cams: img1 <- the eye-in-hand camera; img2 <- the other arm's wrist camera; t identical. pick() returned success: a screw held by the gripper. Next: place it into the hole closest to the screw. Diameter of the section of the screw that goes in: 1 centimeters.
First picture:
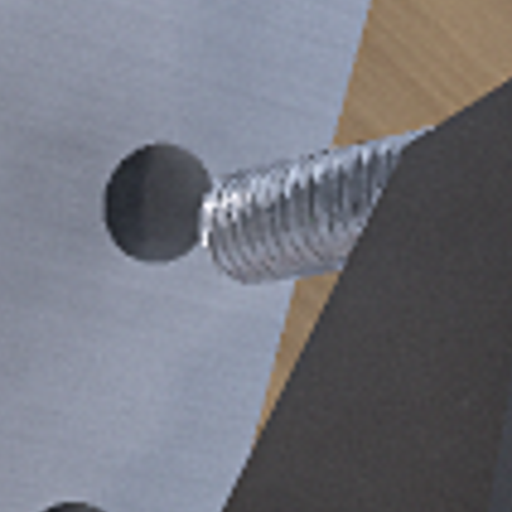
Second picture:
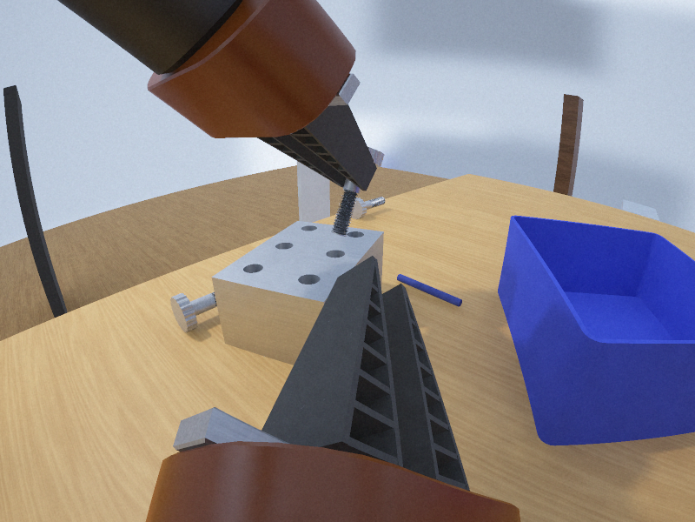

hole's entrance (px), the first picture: (159, 203)
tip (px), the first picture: (240, 229)
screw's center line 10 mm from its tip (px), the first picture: (321, 213)
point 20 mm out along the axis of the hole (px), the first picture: (260, 238)
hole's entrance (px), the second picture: (335, 253)
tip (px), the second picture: (338, 234)
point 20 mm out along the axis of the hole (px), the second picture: (334, 221)
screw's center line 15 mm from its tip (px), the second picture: (346, 208)
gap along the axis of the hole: 12.5 mm
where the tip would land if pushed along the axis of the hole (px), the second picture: (338, 254)
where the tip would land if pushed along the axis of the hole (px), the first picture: (179, 208)
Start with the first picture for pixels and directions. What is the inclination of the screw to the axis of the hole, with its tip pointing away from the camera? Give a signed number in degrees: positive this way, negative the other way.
-9.5
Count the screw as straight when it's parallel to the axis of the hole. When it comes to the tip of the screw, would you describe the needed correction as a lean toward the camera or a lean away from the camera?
Away
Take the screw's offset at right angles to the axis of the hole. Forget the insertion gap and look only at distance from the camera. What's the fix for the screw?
Move it toward the camera.
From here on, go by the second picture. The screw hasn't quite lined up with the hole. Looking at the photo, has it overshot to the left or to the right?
It has overshot to the right.
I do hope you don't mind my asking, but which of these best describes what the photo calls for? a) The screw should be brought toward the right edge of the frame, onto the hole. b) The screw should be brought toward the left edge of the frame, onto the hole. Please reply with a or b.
b
